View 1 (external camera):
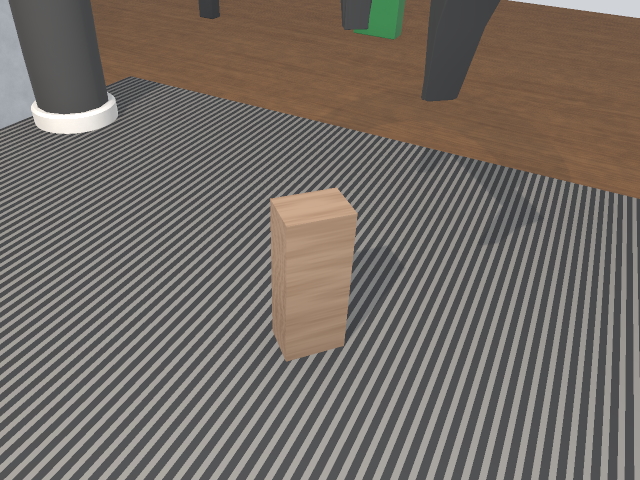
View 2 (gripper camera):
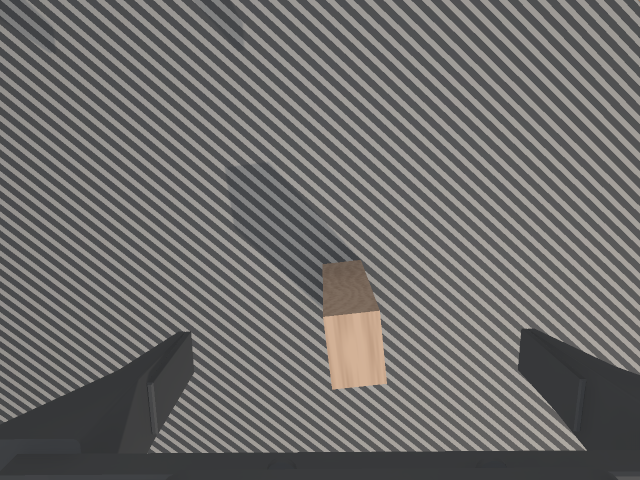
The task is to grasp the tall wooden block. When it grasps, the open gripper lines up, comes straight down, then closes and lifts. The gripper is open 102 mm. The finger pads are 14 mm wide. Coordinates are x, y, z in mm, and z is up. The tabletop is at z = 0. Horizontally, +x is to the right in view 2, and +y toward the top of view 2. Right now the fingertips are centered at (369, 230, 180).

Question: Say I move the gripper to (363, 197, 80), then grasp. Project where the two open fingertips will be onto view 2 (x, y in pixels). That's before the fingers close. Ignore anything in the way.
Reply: (237, 325) and (419, 324)

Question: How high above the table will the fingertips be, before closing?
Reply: 80 mm

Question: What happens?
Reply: It's held firmly, and lifts cleanly.
